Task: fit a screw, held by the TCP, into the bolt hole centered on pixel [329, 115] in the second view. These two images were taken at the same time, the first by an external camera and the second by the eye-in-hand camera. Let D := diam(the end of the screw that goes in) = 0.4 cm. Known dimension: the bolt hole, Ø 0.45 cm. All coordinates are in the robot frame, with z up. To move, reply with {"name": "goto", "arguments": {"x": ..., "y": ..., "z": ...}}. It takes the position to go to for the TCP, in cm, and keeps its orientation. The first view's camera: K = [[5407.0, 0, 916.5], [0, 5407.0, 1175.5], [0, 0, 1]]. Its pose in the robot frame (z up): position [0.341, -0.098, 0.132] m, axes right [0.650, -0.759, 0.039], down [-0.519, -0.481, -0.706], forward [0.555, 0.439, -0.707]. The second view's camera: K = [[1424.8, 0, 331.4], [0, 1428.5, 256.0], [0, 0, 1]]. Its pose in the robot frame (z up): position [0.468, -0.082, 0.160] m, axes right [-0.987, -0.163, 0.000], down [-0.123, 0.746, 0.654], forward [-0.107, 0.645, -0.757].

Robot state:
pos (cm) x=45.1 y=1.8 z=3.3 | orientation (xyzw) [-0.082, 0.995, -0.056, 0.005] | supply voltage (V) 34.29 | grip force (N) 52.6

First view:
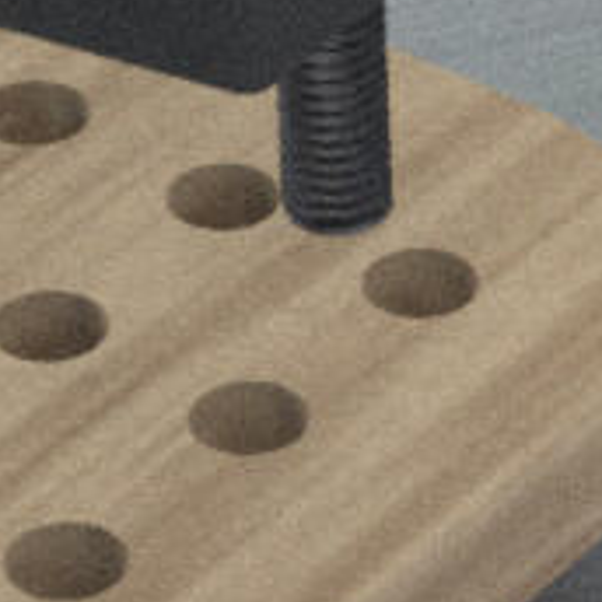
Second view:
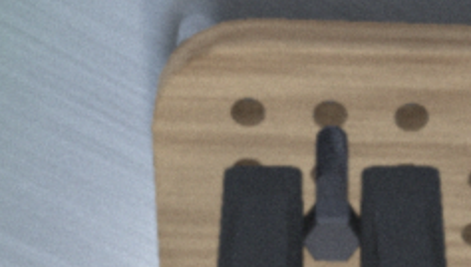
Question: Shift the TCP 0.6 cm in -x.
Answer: {"name": "goto", "arguments": {"x": 44.5, "y": 1.8, "z": 3.3}}
